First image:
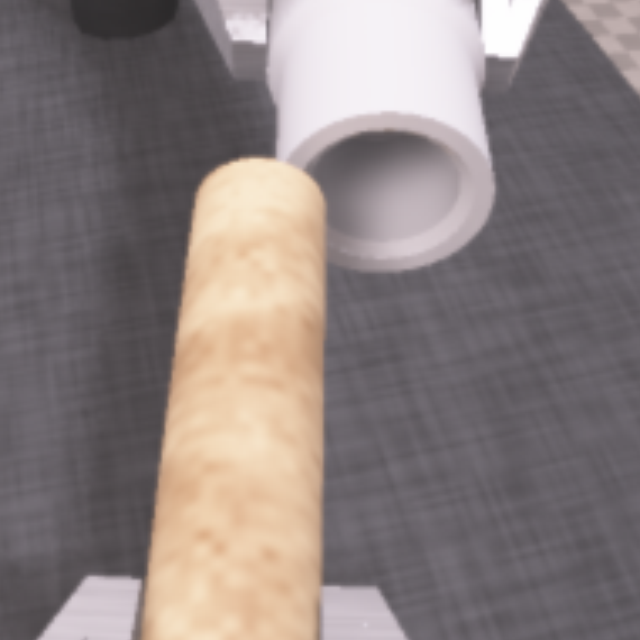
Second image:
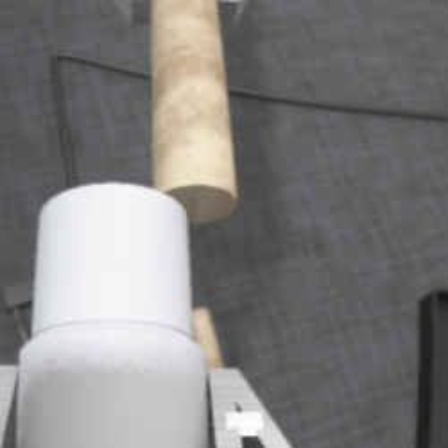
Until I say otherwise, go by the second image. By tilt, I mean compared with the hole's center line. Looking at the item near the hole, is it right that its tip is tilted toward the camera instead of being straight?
No
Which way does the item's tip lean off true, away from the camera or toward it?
Away
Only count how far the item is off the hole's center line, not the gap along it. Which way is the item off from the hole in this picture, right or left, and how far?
Right, 12 mm
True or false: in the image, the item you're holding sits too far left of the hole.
False
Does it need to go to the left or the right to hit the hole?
left
